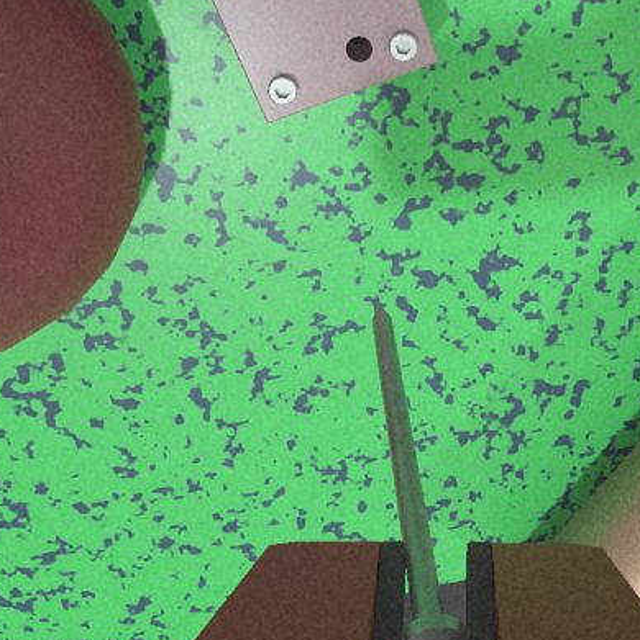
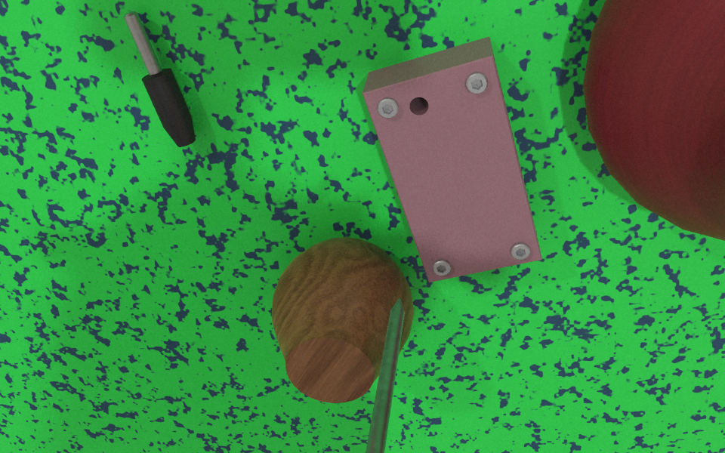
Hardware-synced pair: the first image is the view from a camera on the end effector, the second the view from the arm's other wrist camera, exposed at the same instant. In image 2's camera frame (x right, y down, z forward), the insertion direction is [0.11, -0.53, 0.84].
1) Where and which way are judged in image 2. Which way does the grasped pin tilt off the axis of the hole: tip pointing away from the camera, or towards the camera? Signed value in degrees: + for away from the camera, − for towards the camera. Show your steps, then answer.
Tip at [399, 299]
20 mm back along its center line: [383, 401]
If it were straight, that would be at [389, 402]
The difference has a component of 0.9 px towards the camera
At about 5.76 px/mm, that's 0.9 / 5.76 = 0.2 mm
Its rear end leans asin(0.2 / 20) = 1° that way, so its tip points away from the camera
Final answer: 1

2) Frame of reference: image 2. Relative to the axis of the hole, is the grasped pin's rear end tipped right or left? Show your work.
Tip at [399, 299]
20 mm back along its center line: [383, 401]
If it were straight, that would be at [389, 402]
The difference has a component of 6.3 px left
At about 8.26 px/mm, that's 6.3 / 8.26 = 0.8 mm
Its rear end leans asin(0.8 / 20) = 2° that way, so its tip points right
Final answer: left

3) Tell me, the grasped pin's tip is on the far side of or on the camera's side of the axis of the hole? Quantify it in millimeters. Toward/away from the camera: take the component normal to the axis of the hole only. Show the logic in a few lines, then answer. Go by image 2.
Image 2: tip at [399, 299], hole at [419, 106]
Image 1: tip at [379, 305], hole at [359, 49]
Let g be the gap along the axis, d the offset away from image 2's camera, and s the offset to the right in image 2
s ≈ -0.2 mm
In image 2 it looks 28.1 mm out along the axis: 0.37 g + 0.93 d = 28.1
In image 1 it looks 26.3 mm out along the axis: 0.25 g - 0.96 d - 0.09 s = 26.3
Solving: g = 87.5 mm, d = -4.6 mm
Final answer: camera's side, 4.6 mm
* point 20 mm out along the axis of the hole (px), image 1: [361, 79]
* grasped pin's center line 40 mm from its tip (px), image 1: [430, 626]
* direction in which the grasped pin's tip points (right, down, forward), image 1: [-0.15, -0.38, 0.91]
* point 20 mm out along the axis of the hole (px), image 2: [416, 137]
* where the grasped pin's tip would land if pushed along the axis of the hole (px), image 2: [419, 90]
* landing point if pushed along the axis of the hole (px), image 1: [359, 72]

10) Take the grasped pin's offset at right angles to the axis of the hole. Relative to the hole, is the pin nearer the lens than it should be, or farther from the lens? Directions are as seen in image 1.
Farther
